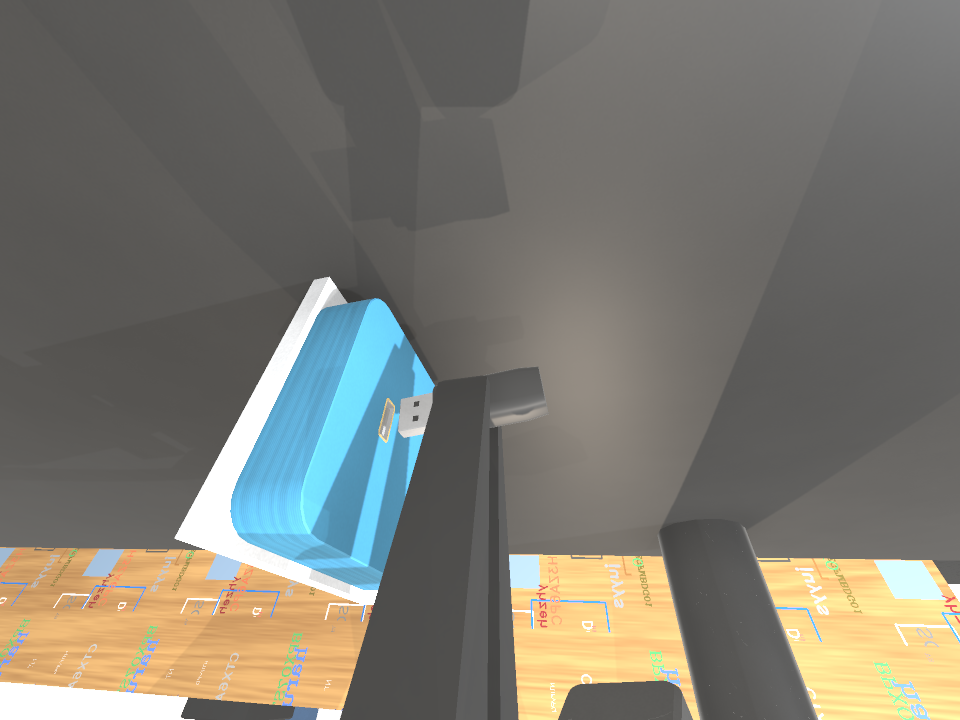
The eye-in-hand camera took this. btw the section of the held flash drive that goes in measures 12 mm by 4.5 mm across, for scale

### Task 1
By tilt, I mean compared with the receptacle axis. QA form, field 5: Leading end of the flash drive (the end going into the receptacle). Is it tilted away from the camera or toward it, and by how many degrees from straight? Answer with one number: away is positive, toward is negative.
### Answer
-3°
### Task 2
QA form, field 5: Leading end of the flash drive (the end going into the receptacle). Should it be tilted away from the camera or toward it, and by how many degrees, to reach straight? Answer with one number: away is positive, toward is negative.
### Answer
3°
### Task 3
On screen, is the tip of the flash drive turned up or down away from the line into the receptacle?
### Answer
down
